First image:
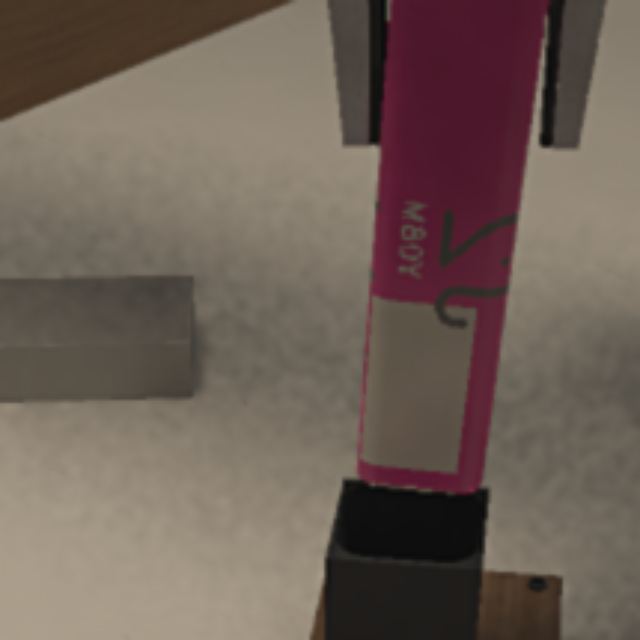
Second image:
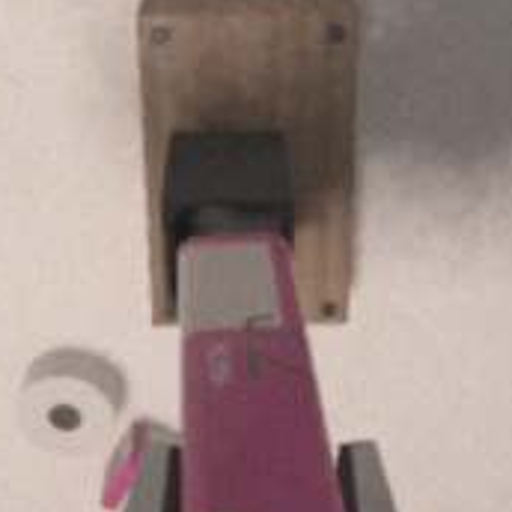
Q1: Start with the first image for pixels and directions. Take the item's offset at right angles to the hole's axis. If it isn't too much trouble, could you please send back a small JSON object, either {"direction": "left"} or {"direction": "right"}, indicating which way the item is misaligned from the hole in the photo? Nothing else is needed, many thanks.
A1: {"direction": "right"}
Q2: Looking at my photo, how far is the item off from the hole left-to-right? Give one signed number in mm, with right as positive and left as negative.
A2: +1.5 mm
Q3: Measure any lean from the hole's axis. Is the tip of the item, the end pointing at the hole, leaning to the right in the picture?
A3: No
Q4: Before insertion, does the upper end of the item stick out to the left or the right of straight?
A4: right
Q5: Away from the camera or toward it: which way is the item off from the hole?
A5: away
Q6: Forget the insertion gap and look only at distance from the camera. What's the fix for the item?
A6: Move it toward the camera.
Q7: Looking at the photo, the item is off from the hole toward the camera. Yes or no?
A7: No
